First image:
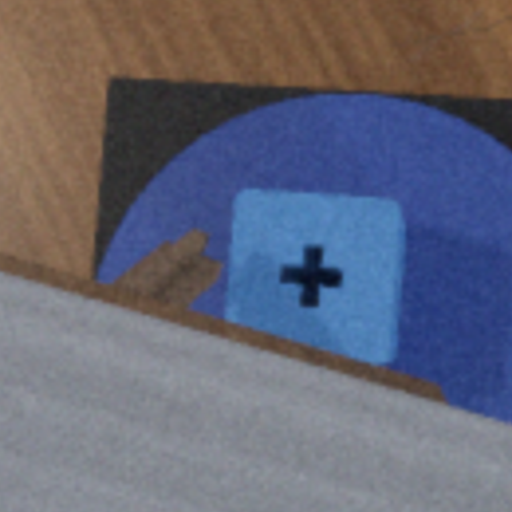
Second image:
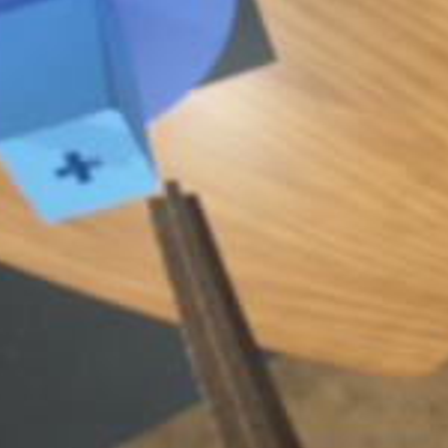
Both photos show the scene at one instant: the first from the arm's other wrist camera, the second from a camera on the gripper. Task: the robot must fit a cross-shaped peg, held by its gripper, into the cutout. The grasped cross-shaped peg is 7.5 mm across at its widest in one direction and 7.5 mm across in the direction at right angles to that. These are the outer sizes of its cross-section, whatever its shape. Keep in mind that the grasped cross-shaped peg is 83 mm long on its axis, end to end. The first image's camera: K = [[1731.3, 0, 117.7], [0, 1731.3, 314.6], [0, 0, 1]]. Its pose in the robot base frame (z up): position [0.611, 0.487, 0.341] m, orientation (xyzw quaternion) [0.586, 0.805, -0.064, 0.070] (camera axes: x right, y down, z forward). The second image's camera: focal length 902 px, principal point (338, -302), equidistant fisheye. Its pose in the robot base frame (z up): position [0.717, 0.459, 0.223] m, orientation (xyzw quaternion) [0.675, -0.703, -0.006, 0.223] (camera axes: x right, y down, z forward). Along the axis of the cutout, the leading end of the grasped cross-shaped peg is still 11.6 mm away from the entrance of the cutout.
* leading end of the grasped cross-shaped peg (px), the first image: (192, 259)
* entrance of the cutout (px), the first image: (311, 276)
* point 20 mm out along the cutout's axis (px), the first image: (297, 268)
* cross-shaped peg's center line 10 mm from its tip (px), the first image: (170, 278)
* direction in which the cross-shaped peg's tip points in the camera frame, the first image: [0.29, -0.25, 0.92]
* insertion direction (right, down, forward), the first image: [0.19, 0.02, 0.98]
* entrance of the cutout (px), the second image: (78, 168)
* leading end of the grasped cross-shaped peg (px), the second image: (172, 200)
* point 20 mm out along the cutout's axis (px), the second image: (92, 267)
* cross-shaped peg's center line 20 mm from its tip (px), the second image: (198, 279)
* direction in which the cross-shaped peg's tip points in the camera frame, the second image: [-0.32, -0.02, 0.95]
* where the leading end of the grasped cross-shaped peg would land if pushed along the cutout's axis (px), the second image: (159, 146)
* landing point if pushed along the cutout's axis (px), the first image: (205, 264)
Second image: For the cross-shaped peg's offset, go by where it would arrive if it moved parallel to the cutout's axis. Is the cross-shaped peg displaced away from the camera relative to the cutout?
No
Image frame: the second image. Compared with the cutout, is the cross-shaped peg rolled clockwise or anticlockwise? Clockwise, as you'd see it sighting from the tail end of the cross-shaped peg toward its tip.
clockwise
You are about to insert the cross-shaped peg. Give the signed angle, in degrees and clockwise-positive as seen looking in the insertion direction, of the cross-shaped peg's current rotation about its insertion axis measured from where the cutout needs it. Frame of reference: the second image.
+18°
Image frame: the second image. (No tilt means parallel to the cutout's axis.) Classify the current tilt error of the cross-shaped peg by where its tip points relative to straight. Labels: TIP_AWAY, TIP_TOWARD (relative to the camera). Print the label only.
TIP_AWAY
